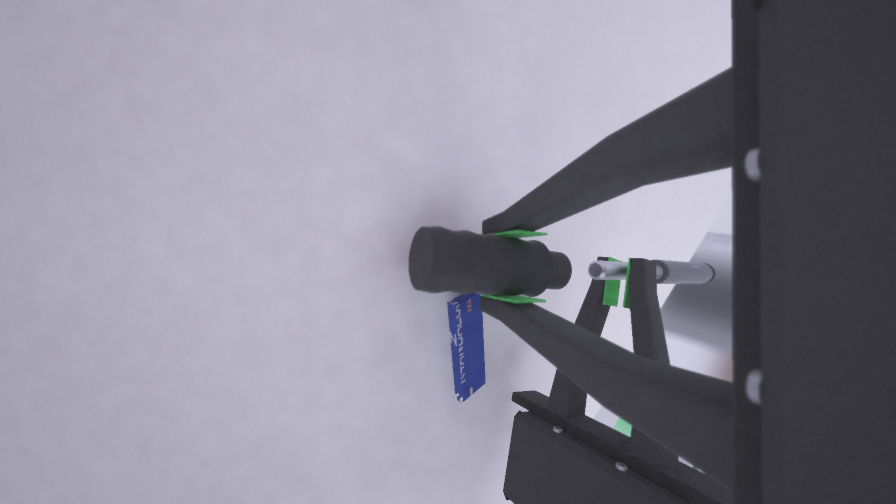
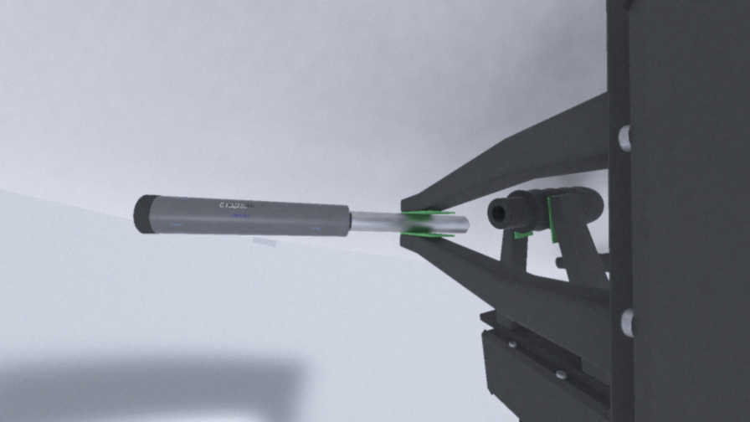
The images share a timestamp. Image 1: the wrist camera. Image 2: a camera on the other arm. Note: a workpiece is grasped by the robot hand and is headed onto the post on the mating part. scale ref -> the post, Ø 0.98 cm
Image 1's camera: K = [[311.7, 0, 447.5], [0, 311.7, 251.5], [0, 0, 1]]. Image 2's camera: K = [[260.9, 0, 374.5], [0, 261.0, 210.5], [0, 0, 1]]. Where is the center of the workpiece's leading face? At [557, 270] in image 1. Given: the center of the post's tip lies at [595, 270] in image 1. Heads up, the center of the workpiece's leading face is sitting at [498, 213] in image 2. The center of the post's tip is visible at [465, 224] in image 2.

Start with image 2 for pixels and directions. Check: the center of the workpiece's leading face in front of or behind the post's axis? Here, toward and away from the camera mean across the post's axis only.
In front
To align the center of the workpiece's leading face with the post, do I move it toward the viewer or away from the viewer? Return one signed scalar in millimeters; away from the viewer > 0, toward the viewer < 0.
0.9
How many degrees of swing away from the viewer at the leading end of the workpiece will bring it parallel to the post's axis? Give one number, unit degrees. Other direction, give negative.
2.6
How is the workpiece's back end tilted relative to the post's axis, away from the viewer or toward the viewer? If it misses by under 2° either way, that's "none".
Away
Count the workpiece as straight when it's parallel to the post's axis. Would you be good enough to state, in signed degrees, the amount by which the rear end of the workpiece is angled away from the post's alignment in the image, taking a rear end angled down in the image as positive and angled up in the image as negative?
-6.9°
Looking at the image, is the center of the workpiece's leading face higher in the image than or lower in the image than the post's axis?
Higher
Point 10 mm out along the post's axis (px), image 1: [583, 269]
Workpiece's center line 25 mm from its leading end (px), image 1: [516, 267]
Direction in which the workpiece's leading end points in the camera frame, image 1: [0.88, 0.09, 0.46]
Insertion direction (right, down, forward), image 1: [0.82, 0.05, 0.57]
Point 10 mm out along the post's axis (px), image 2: [480, 225]
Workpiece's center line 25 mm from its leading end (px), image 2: [530, 210]
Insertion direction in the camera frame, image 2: [-0.96, -0.04, -0.28]
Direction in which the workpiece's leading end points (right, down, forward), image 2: [-0.94, 0.08, -0.32]
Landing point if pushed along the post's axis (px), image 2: [466, 212]
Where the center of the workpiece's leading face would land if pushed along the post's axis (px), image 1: [582, 271]
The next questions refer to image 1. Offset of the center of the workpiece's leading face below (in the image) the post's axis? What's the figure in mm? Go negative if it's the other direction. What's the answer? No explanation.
0.8
